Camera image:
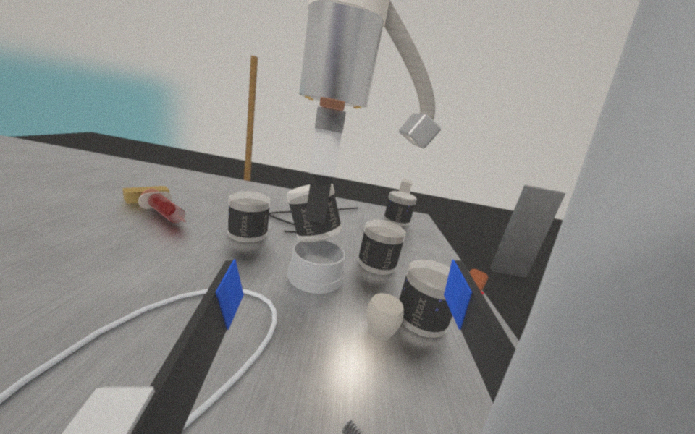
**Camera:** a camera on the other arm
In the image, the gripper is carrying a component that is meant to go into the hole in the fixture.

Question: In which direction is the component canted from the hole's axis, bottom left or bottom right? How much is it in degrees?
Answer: right, 21°

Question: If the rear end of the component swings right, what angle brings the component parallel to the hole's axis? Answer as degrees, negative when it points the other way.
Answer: 21

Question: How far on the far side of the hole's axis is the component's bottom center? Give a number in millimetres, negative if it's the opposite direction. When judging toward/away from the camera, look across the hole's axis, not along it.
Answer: 15.4

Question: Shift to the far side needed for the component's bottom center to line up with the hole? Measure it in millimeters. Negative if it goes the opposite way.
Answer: -15.4

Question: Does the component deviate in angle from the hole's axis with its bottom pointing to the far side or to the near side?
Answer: near side

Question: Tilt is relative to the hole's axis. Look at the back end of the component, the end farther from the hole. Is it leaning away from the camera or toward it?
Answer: Away
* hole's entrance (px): (319, 250)
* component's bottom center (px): (320, 234)
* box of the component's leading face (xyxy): [300, 227, 340, 242]
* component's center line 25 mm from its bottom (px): (315, 211)
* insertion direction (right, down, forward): [-0.18, 0.93, 0.34]
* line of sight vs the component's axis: 72°
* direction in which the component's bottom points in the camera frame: [0.19, 0.95, 0.25]
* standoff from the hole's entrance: 10.9 mm
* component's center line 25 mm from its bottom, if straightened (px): (323, 212)
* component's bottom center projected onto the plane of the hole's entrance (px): (318, 243)
